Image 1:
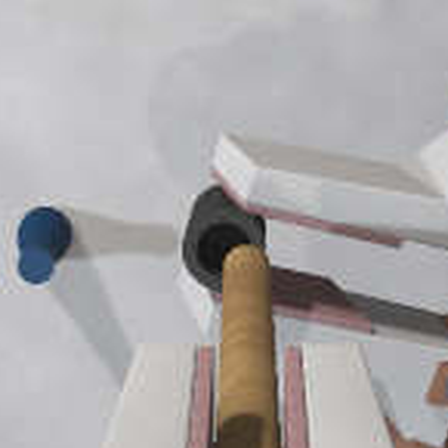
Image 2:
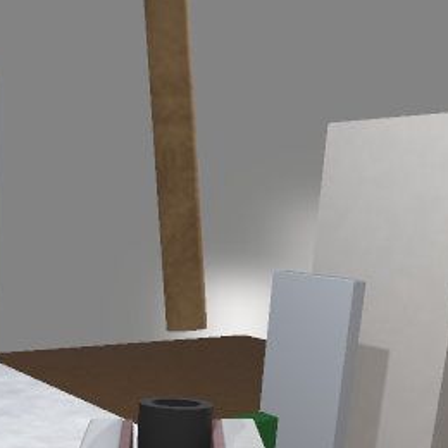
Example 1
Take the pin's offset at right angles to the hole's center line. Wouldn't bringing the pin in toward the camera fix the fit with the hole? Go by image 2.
No
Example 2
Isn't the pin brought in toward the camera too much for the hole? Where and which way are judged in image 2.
Yes
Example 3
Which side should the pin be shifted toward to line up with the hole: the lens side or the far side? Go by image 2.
the far side
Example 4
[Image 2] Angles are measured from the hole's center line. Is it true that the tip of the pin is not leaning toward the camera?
Yes
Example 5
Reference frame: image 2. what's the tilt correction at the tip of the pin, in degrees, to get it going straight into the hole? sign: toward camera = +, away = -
+2°
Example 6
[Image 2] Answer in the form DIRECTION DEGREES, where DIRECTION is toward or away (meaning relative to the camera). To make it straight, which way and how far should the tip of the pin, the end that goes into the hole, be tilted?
toward 2
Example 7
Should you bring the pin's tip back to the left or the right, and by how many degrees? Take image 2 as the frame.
The left, 7°
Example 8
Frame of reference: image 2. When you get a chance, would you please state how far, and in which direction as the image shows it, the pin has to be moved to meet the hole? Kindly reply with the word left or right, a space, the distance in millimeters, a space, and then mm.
left 1.1 mm
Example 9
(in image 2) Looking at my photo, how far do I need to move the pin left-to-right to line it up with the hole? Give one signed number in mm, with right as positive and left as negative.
-1.1 mm
